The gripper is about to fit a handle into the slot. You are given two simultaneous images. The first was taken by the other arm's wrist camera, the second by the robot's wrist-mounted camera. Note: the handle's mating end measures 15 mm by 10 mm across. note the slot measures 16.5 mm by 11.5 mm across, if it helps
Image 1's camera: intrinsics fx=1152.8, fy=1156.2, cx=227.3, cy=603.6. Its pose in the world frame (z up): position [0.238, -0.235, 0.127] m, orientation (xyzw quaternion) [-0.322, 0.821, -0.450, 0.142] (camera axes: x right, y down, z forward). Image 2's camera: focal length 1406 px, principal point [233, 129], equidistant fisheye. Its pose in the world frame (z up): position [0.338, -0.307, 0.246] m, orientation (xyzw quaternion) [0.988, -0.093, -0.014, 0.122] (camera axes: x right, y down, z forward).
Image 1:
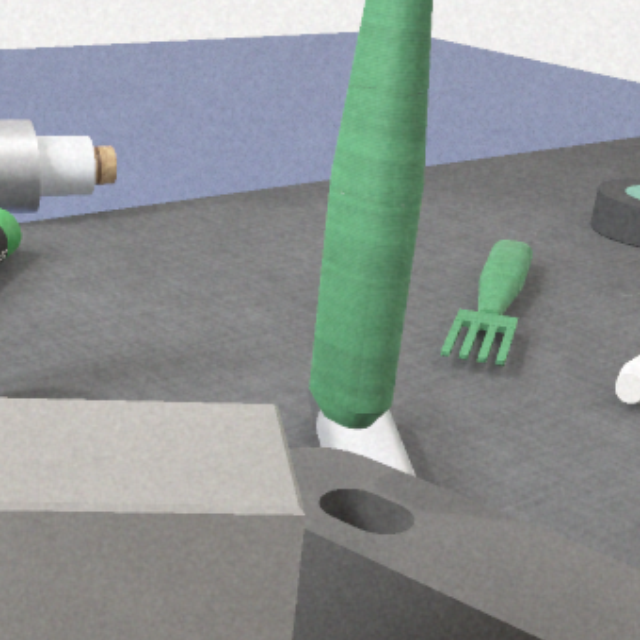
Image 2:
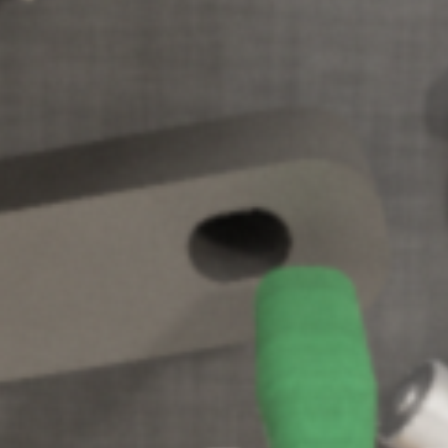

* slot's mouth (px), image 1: [366, 510]
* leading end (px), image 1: [347, 417]
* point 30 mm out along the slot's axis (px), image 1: [391, 333]
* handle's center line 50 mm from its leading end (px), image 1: [388, 88]
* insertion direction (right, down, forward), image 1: [-0.06, 0.83, 0.55]
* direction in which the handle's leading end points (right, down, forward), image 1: [-0.06, 0.83, 0.55]
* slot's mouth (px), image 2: [239, 245]
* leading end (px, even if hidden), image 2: [304, 289]
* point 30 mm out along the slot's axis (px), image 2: [239, 316]
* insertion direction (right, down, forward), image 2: [0.01, -0.24, 0.97]
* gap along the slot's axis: 11.9 mm
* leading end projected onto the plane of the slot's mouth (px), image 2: [300, 263]
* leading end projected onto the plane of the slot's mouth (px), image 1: [339, 482]
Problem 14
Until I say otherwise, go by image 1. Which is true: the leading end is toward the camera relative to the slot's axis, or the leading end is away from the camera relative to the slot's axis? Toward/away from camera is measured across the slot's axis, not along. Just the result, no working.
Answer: away
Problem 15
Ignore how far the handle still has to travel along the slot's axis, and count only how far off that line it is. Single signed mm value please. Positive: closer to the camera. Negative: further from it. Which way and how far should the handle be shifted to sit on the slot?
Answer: 8.8
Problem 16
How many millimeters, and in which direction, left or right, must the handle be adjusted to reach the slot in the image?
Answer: 5.0 mm, right
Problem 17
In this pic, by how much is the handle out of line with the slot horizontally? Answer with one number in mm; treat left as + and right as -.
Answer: +5.0 mm
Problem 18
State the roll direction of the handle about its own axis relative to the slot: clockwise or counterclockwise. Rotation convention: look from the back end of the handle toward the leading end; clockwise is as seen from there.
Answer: clockwise
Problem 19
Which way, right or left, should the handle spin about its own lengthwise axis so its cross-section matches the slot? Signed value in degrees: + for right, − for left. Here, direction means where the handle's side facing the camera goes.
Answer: 11
